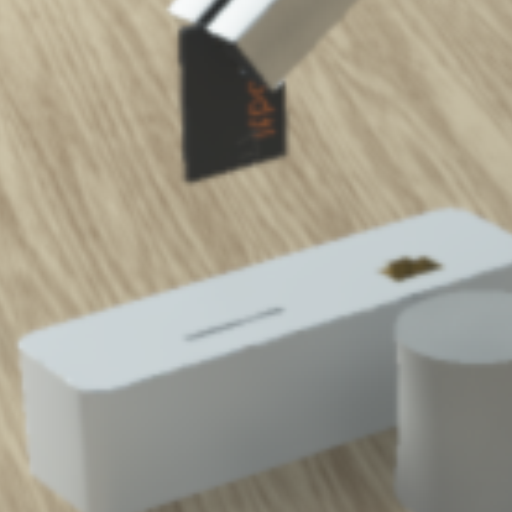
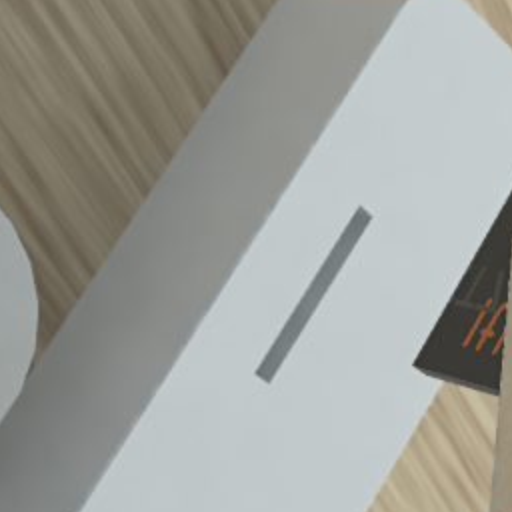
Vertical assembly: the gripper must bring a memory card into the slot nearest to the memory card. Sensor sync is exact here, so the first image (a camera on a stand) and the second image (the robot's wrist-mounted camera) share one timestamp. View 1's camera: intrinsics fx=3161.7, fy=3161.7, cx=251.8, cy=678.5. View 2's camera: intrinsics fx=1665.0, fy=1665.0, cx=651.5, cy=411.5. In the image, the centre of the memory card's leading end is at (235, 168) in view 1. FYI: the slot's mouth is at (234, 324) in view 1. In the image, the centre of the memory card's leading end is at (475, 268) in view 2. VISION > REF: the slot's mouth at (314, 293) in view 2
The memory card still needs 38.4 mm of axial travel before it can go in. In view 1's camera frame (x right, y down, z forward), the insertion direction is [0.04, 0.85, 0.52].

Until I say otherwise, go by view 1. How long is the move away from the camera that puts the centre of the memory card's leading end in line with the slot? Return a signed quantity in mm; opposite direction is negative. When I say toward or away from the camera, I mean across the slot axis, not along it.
8.8
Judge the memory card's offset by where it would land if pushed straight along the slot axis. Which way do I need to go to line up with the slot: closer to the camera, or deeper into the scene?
Deeper into the scene.
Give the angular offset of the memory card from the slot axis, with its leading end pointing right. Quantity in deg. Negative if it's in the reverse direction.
-1
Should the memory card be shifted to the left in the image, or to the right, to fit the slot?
It should be shifted to the left.
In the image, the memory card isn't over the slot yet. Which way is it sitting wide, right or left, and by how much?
Right, 1.8 mm
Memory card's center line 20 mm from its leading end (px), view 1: (233, 74)
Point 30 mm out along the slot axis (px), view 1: (228, 191)
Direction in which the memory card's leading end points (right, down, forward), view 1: [0.02, 0.85, 0.52]
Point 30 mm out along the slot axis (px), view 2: (464, 327)
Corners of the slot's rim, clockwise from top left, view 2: (359, 204), (373, 216), (269, 384), (254, 373)
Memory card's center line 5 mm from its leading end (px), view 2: (505, 274)
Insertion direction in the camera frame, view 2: [-0.68, -0.17, 0.71]
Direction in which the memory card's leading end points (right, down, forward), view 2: [-0.67, -0.18, 0.72]
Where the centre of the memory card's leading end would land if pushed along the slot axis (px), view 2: (278, 232)
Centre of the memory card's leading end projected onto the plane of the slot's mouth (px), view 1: (243, 341)
